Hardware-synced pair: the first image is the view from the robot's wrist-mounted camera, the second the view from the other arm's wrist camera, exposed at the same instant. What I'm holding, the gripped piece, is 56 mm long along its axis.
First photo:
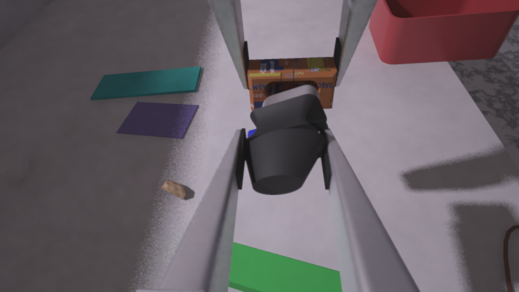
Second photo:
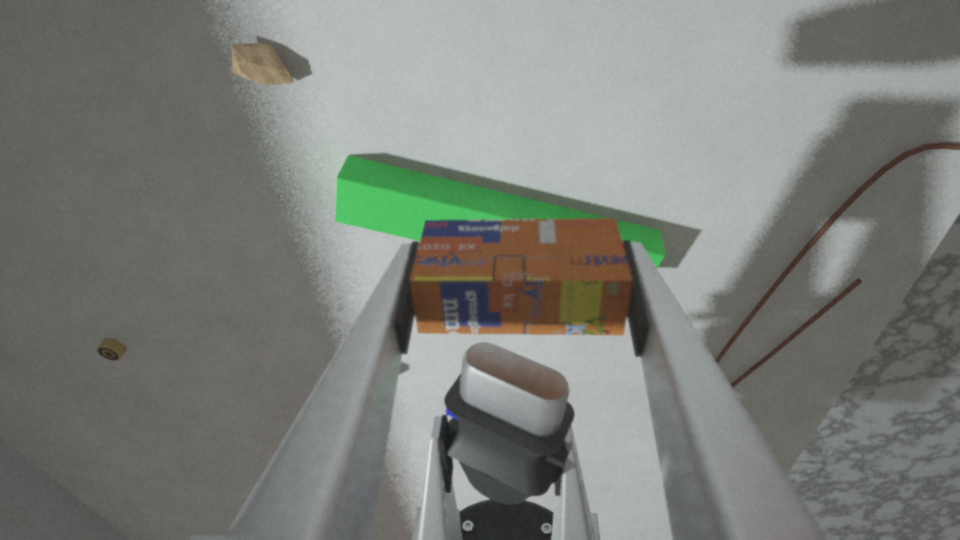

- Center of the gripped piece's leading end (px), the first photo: [290, 99]
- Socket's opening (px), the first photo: [291, 90]
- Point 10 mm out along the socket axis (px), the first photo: [292, 100]
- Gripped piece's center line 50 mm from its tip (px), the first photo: [279, 173]
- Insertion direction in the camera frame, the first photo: [0.05, -0.68, 0.73]
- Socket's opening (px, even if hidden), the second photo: [519, 312]
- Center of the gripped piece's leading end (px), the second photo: [515, 369]
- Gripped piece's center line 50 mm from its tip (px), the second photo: [497, 472]
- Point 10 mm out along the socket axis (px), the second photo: [519, 340]
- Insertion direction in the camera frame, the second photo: [-0.05, -0.80, -0.59]
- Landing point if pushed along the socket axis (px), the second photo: [515, 326]
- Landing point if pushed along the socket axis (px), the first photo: [289, 82]
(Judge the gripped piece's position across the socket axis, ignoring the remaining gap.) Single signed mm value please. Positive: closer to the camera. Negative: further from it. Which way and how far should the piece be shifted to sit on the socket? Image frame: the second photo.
-5.2
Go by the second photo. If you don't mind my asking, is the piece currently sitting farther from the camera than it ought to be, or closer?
closer
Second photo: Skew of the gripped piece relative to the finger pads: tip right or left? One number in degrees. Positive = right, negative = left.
+7
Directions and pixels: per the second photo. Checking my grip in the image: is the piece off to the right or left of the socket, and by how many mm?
Left, 1.1 mm
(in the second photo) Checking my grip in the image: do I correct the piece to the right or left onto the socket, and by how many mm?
Right, 1.1 mm
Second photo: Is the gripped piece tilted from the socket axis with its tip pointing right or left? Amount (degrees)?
Right, 7 deg
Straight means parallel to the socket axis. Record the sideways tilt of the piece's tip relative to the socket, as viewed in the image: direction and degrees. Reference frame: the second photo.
Right, 7°
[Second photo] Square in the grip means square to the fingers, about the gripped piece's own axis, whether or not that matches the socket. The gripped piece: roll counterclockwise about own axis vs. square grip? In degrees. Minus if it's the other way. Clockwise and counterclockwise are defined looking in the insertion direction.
+23
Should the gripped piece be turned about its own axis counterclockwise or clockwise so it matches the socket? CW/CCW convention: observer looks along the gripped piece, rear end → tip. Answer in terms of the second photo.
Clockwise
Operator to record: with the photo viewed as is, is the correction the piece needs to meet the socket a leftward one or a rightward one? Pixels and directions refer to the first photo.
Rightward
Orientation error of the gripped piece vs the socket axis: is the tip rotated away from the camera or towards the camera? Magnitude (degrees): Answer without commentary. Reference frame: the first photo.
Towards, 1 deg
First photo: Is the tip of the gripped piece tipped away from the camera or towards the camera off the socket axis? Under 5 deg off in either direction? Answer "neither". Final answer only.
neither
